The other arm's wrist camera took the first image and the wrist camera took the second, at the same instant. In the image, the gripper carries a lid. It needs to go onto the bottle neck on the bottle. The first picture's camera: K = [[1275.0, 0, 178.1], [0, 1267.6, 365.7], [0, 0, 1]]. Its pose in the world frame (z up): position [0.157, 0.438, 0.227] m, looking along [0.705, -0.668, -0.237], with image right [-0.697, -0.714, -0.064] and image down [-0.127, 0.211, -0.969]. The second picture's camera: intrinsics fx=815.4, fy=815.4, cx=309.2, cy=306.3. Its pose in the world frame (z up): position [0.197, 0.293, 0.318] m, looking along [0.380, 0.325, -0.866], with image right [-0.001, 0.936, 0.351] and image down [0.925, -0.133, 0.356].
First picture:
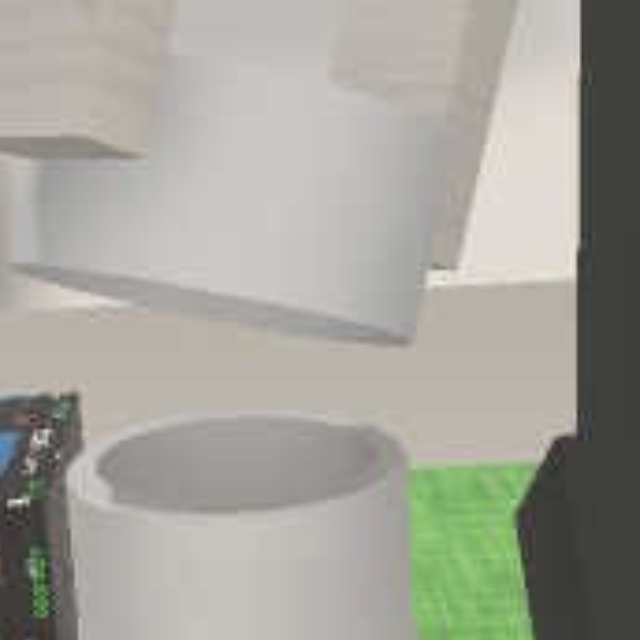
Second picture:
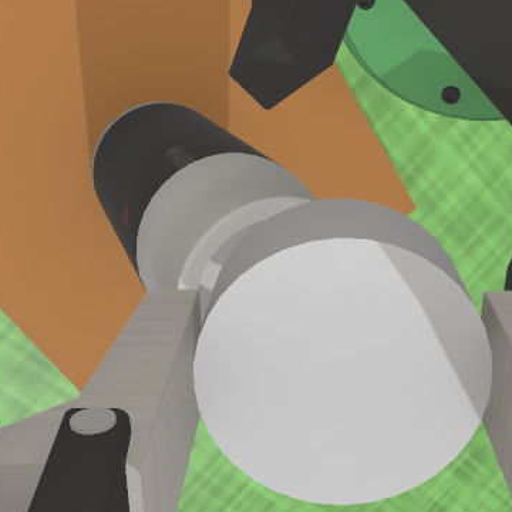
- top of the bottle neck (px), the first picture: (235, 455)
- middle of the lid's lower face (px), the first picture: (210, 308)
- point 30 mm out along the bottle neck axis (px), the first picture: (221, 194)
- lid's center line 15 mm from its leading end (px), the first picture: (236, 172)
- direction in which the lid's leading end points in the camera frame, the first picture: [-0.19, 0.98, -0.01]
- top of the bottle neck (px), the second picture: (278, 298)
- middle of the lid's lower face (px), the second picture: (337, 323)
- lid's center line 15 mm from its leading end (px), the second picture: (341, 362)
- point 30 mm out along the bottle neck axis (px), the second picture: (339, 365)
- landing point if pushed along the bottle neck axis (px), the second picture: (301, 287)
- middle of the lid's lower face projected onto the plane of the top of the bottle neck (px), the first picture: (219, 468)
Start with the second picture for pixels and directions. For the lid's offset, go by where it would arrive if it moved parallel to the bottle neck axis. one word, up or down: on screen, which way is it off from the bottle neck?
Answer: up
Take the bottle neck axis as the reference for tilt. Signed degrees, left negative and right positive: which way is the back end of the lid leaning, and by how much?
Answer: -20°
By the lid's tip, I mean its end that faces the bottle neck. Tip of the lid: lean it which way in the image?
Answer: Left
